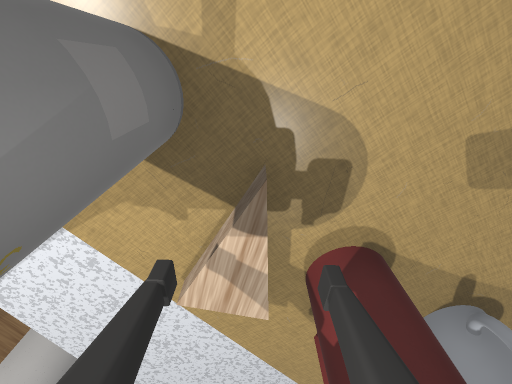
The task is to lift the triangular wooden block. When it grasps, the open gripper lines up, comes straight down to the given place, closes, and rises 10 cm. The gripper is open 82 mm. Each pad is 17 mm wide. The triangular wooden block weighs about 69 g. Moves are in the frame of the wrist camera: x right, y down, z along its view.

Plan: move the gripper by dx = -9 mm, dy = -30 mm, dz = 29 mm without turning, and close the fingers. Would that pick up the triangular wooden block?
Yes.

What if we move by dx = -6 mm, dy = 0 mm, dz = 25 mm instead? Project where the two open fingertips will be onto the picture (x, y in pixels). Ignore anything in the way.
(179, 259) and (300, 263)

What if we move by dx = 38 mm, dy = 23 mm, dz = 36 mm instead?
(245, 286) and (357, 289)

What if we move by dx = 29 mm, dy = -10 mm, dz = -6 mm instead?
(225, 257) and (375, 262)

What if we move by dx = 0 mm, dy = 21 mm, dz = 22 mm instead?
(187, 292) and (310, 296)
